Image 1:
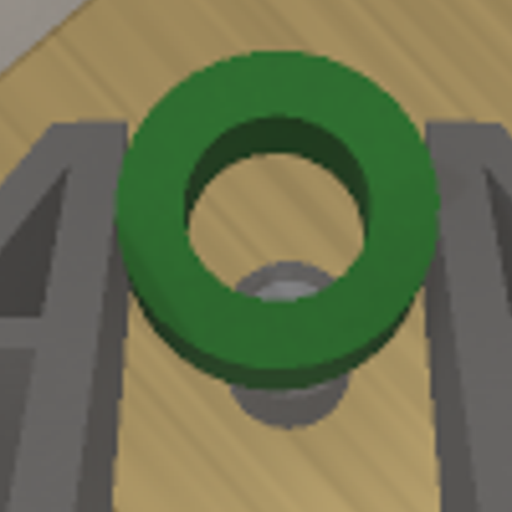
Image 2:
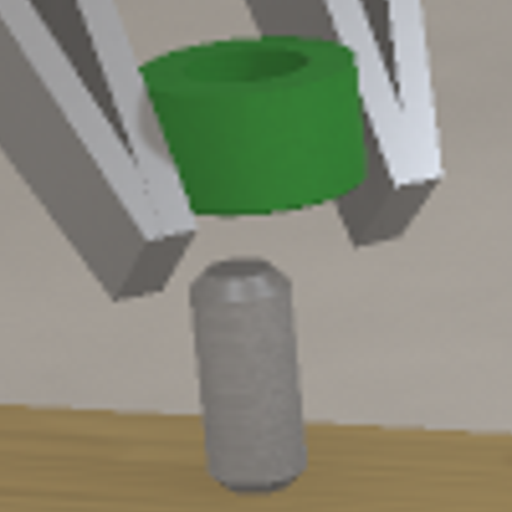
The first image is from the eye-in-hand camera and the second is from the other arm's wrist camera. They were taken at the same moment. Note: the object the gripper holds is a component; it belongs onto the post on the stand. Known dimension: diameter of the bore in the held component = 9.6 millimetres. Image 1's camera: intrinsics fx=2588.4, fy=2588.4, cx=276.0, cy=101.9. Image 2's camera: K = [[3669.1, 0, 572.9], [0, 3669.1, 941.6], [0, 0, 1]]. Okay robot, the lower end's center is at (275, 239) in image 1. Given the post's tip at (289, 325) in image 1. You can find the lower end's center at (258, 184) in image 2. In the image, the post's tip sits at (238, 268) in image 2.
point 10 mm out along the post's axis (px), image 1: (290, 296)
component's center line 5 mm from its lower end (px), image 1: (276, 222)
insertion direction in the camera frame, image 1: [0.00, 0.24, 0.97]
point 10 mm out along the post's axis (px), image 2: (225, 142)
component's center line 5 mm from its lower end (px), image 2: (251, 119)
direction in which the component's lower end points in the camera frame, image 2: [0.07, 0.88, 0.47]
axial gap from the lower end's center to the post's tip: 7.3 mm
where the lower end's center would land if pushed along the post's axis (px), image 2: (267, 277)
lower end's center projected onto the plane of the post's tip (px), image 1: (275, 263)
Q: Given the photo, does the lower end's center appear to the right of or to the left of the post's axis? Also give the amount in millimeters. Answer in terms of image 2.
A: 2.2 mm right
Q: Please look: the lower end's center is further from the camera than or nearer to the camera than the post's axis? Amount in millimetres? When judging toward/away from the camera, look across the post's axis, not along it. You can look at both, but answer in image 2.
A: 2.9 mm nearer
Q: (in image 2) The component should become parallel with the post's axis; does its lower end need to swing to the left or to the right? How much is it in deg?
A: 1° left
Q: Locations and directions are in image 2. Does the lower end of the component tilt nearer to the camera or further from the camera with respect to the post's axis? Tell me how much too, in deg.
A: 0°
